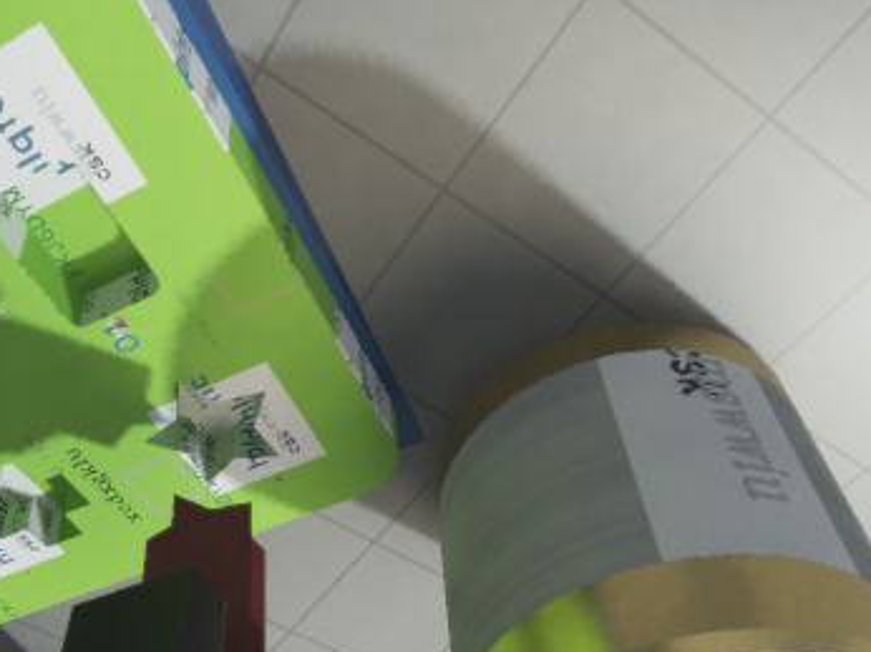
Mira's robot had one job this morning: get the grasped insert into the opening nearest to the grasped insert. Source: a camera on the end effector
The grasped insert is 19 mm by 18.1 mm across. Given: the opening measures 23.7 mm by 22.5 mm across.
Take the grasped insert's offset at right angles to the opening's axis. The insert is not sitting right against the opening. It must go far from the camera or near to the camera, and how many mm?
Near to the camera, by 1.0 mm.

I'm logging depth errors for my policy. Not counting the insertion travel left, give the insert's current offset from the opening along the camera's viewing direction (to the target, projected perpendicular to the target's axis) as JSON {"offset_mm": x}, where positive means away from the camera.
{"offset_mm": 1.0}

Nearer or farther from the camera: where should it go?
nearer
